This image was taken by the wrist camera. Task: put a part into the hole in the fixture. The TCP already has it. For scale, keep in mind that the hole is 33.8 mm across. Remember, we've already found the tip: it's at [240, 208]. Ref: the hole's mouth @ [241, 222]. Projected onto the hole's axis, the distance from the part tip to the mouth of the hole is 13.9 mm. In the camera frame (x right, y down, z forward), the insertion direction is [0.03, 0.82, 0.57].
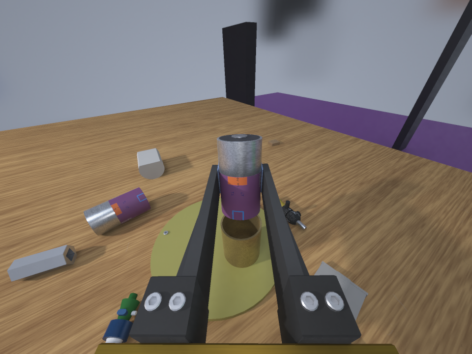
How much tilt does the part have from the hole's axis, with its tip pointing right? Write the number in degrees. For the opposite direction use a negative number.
0
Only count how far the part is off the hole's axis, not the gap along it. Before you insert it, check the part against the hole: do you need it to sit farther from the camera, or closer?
Closer
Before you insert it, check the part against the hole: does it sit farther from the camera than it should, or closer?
Farther
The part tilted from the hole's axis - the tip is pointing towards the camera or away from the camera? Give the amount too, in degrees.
13 deg towards
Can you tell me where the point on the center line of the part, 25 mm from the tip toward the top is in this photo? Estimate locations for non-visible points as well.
[240, 182]
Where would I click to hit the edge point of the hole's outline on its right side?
[260, 222]
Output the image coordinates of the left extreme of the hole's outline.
[222, 222]
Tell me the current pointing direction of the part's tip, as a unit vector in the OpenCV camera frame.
[0.03, 0.92, 0.38]
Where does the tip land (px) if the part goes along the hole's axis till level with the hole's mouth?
[241, 219]
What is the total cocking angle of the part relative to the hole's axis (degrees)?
13
